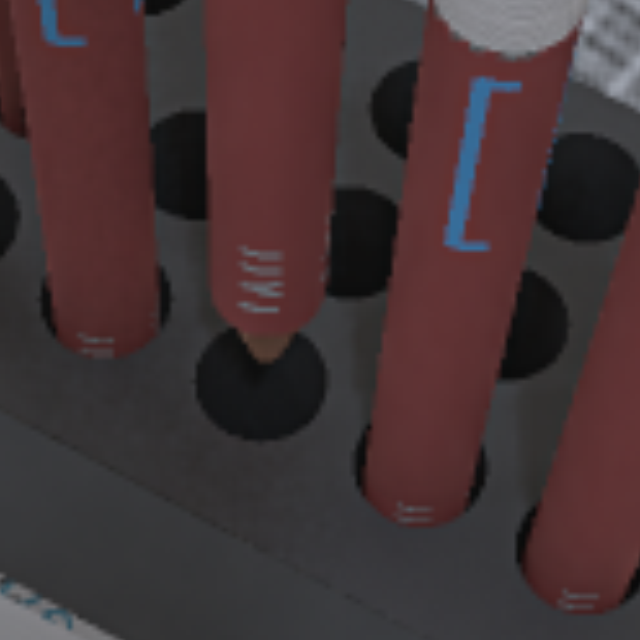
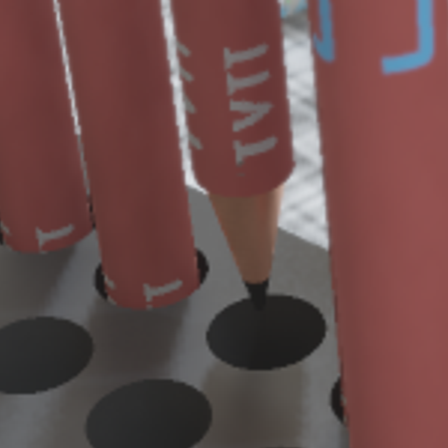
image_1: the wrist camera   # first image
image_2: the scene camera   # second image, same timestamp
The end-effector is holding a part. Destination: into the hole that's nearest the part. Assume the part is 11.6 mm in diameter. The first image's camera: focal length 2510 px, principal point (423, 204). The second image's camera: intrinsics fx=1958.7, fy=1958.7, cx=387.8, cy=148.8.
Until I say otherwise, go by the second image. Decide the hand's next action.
It's lined up and straight, so guide it straight in.
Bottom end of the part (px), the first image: (266, 365)
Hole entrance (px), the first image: (261, 380)
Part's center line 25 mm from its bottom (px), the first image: (268, 261)
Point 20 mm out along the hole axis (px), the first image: (263, 301)
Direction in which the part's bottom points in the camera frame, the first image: [-0.07, 0.47, 0.88]
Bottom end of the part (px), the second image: (259, 307)
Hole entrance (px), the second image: (266, 331)
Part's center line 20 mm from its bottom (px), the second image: (243, 167)
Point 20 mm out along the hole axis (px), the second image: (250, 193)
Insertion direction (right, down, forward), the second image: [0.05, 0.83, 0.55]
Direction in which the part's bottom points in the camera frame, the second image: [0.05, 0.83, 0.56]
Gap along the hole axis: 3.7 mm
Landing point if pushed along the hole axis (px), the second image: (262, 331)
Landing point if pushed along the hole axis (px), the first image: (265, 379)
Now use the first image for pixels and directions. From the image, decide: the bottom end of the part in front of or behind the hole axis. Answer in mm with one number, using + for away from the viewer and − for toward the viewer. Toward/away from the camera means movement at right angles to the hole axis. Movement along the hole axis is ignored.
+0.2
